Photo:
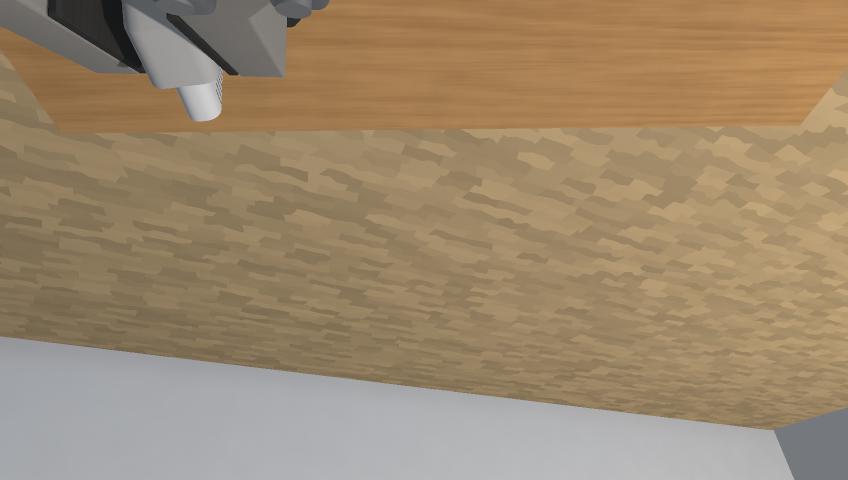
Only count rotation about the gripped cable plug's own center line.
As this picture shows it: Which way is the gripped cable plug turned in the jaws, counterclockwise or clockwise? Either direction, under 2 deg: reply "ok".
counterclockwise

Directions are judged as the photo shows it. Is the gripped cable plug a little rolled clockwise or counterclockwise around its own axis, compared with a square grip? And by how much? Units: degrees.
13 deg counterclockwise
